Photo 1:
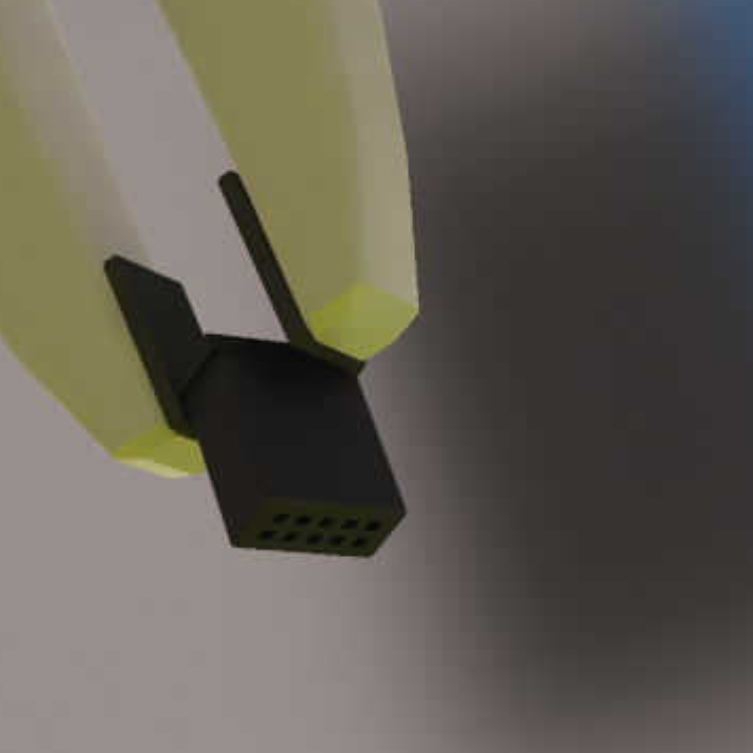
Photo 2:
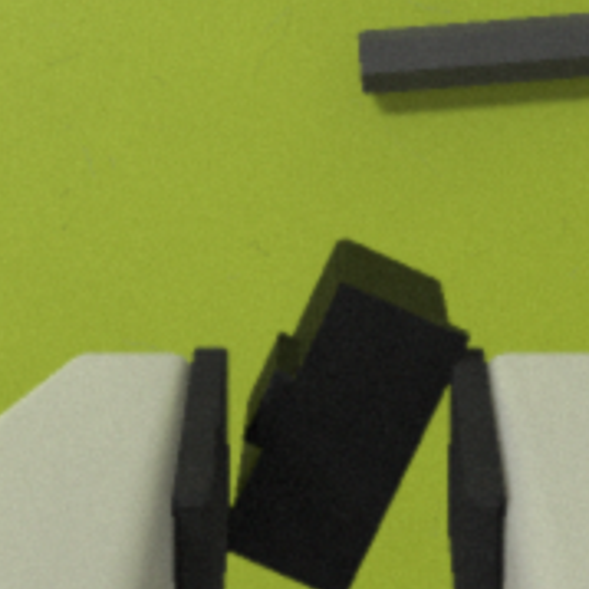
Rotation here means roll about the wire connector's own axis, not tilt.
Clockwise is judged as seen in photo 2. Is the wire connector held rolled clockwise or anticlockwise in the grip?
clockwise

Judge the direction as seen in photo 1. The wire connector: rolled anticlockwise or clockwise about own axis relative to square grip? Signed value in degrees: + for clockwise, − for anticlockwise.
-24.8

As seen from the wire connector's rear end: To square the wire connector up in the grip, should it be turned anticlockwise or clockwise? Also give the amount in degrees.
24.8° anticlockwise

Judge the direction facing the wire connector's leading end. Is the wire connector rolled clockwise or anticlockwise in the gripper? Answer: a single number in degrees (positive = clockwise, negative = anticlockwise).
-24.8
